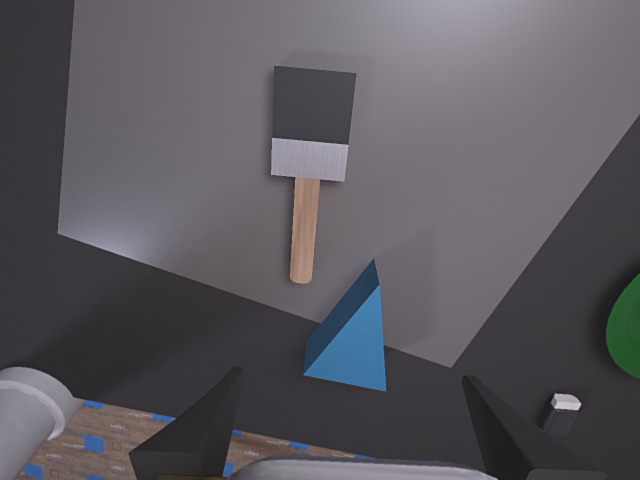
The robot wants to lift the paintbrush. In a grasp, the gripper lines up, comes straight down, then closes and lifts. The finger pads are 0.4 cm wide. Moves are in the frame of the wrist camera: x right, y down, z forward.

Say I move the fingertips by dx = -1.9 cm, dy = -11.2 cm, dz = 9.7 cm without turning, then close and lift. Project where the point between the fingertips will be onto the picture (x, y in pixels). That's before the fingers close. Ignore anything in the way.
[311, 154]

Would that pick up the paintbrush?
No.
